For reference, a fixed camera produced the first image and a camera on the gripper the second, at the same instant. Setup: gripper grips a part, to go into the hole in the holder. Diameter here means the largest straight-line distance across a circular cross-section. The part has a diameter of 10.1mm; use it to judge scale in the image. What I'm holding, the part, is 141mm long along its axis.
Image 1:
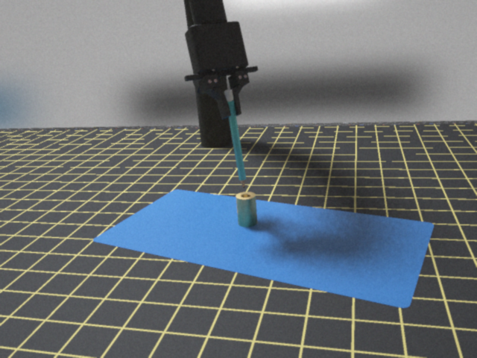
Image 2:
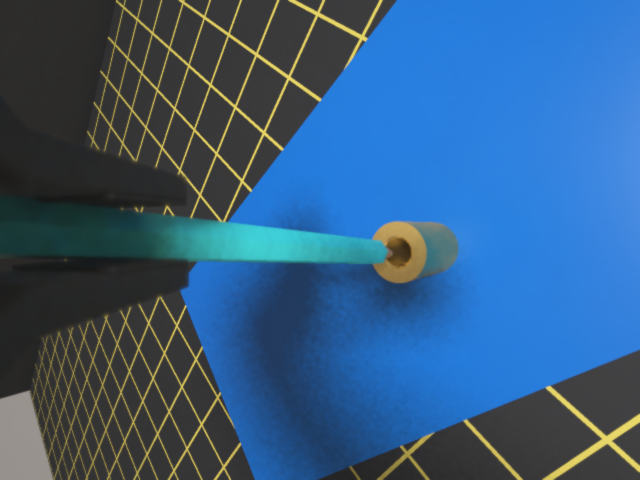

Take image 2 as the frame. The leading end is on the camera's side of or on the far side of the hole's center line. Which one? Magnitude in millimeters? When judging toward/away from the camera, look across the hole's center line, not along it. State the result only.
Camera's side, 3.3 mm
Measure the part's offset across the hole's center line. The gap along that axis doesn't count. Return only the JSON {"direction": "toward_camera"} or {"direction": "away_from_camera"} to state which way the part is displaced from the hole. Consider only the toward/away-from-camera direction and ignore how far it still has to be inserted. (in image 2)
{"direction": "toward_camera"}
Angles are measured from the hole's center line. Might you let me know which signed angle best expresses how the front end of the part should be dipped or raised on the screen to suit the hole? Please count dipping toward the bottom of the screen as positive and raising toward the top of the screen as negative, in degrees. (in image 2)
-5.2°
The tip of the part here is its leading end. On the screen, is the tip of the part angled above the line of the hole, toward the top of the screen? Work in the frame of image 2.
No
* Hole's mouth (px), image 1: (245, 195)
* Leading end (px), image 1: (244, 188)
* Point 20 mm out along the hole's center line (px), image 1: (244, 182)
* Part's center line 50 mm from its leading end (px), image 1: (238, 155)
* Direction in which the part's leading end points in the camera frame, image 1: [0.16, 0.92, 0.36]
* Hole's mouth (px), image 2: (396, 252)
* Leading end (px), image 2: (393, 253)
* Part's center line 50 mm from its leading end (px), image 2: (319, 248)
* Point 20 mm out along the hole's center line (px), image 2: (374, 255)
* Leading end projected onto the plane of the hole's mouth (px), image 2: (403, 252)
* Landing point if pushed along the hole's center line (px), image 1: (244, 194)
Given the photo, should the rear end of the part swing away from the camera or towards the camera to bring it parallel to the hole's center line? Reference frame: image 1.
Away
